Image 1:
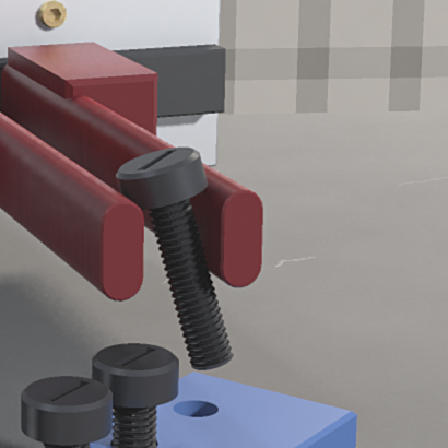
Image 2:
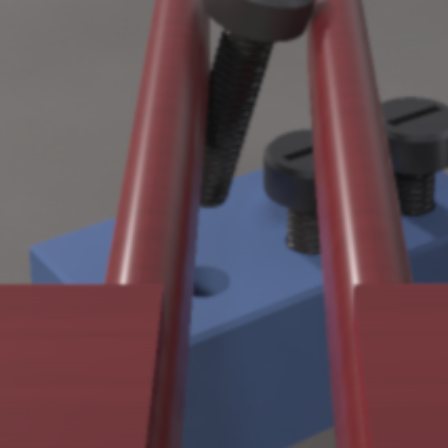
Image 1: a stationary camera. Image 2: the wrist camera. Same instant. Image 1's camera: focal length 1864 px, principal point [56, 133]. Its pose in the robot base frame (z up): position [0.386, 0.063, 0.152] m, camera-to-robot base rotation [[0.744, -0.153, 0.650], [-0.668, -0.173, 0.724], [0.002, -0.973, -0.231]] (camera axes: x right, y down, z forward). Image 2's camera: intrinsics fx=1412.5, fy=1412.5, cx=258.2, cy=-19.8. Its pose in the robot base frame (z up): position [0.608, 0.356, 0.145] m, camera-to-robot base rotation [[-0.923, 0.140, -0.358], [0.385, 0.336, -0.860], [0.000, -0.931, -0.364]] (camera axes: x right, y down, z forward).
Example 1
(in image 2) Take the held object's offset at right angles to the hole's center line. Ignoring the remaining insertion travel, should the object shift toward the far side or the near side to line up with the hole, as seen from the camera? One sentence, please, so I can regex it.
It should shift toward the near side.

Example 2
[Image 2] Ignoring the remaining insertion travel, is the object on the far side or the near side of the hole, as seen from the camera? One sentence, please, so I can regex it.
It is on the far side.

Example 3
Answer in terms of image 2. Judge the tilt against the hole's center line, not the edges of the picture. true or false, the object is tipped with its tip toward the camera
false

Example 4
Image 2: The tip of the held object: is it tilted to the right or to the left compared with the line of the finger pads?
Left
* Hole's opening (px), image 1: [195, 408]
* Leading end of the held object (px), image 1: [212, 361]
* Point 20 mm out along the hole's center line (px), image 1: [198, 269]
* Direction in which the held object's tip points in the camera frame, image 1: [0.27, 0.94, 0.20]
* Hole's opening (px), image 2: [202, 281]
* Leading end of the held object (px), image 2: [202, 192]
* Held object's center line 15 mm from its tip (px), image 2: [234, 83]
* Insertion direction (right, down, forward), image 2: [0.00, 0.93, 0.36]
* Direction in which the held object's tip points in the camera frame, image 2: [-0.25, 0.86, 0.45]
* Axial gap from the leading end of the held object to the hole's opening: 8.5 mm
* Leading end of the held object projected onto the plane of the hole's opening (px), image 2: [203, 257]
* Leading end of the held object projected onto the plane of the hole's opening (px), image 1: [211, 421]

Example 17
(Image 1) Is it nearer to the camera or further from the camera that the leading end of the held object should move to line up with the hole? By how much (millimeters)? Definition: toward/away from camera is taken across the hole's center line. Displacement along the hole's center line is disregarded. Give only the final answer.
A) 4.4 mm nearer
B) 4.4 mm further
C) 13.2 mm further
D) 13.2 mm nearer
B

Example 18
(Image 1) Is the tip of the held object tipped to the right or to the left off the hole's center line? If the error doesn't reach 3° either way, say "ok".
Right

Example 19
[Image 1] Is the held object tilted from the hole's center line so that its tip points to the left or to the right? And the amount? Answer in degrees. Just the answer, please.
16° right
